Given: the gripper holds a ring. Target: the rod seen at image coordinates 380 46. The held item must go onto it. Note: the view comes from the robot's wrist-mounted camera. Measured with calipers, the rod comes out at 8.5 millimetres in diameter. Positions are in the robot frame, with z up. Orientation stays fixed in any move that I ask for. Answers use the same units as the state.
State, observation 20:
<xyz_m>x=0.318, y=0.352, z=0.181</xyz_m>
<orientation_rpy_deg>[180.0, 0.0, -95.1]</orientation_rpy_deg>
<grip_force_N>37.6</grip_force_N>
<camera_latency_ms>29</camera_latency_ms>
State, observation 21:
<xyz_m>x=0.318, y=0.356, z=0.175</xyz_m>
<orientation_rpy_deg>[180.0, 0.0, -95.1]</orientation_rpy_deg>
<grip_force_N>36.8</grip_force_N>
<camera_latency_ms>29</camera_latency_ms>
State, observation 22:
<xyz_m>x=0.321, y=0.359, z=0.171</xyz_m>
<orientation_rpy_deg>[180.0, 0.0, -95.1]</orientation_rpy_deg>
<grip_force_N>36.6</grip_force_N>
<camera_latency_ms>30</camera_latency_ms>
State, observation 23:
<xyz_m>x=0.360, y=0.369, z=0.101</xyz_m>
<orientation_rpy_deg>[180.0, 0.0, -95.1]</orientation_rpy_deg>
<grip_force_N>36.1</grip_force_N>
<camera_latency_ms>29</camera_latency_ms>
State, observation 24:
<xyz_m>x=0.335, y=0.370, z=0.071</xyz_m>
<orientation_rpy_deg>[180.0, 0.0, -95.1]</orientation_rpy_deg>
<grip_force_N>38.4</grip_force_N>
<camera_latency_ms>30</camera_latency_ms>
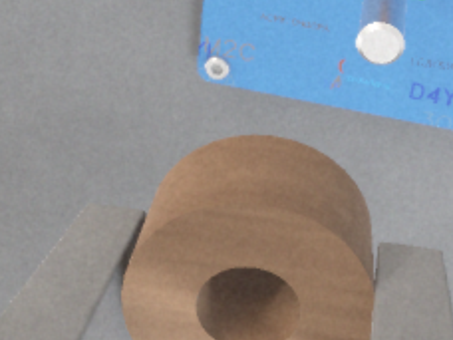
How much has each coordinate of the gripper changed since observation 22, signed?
x=0.014, y=0.011, z=-0.100
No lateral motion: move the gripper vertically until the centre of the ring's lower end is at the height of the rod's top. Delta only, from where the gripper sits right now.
x=0.000, y=0.000, z=-0.044
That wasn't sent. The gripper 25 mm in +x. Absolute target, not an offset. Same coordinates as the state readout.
x=0.360, y=0.370, z=0.071
